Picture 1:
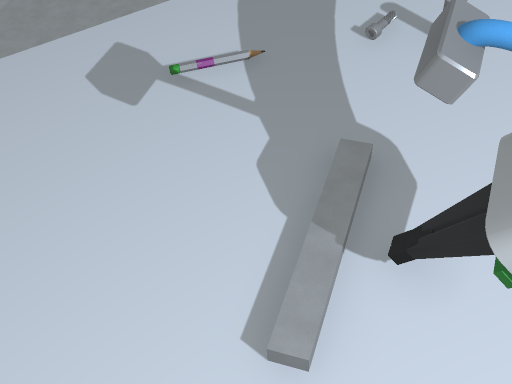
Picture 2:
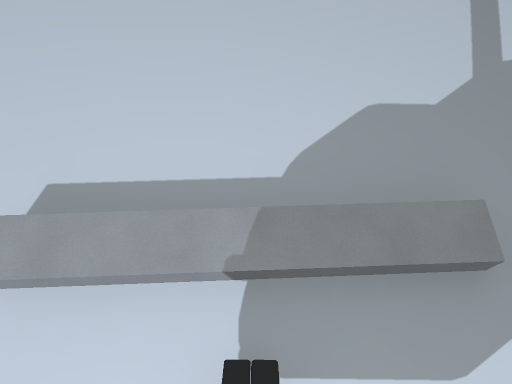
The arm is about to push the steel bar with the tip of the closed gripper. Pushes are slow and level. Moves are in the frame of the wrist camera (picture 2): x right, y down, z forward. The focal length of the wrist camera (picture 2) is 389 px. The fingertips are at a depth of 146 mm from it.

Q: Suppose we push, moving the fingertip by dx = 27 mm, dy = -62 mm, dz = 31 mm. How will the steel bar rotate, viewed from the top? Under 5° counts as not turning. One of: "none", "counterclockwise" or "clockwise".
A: counterclockwise
